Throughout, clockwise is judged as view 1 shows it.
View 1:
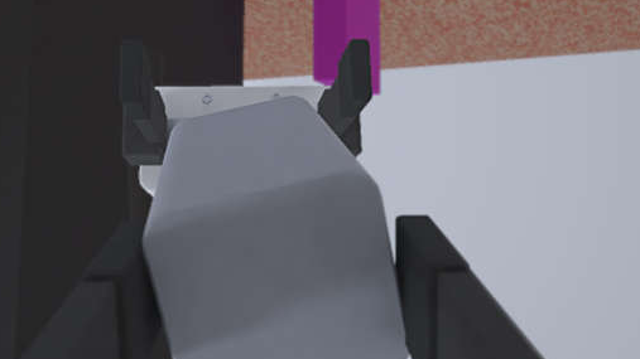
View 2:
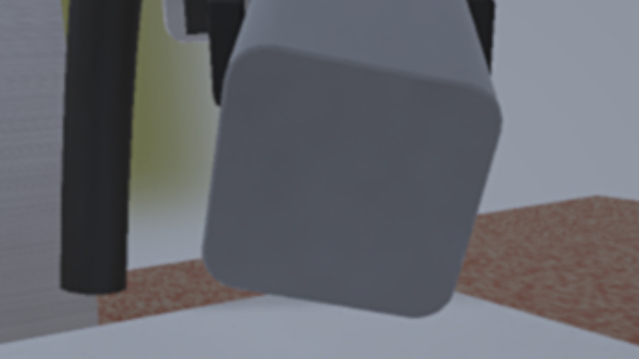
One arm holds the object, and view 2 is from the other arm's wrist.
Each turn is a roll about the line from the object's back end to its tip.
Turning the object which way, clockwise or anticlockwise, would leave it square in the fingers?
Clockwise
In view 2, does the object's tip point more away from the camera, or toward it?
Toward
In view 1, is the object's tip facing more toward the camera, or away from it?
Away
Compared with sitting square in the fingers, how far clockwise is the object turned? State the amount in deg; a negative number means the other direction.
-10.7
